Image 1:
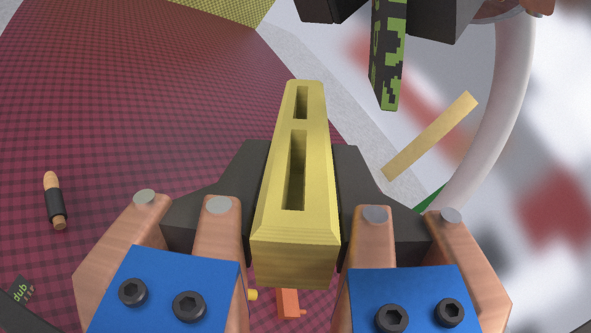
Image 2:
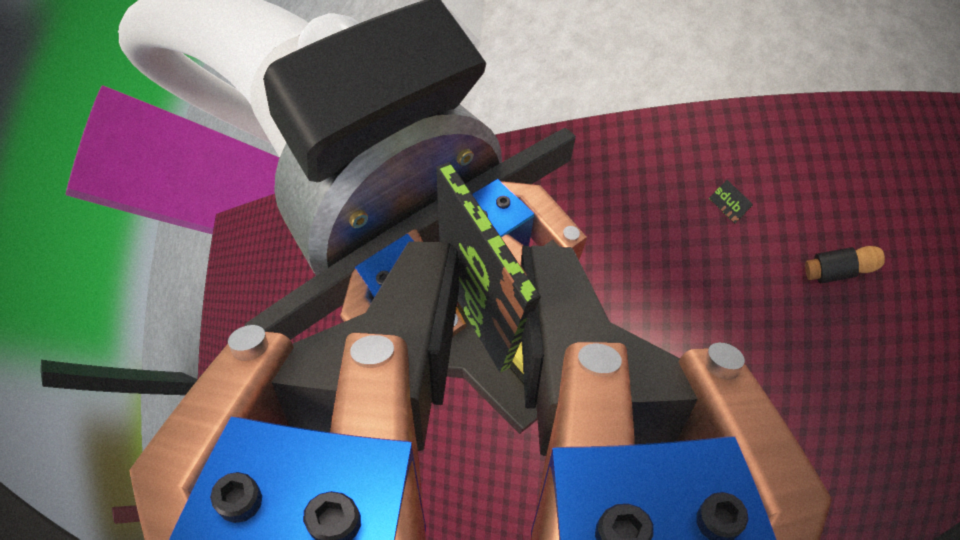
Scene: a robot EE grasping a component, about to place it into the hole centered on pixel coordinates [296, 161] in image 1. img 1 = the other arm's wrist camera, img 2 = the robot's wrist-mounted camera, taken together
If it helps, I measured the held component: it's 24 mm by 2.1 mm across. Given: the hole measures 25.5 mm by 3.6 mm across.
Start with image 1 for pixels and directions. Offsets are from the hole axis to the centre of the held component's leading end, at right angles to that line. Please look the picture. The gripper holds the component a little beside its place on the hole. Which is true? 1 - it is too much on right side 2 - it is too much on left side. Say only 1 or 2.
1
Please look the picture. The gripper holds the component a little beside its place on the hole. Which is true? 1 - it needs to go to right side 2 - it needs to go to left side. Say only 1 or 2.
2
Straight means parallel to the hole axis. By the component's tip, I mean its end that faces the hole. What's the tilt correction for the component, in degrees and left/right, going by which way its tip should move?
3.5° left
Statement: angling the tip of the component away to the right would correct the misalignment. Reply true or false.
false
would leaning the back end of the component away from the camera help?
no
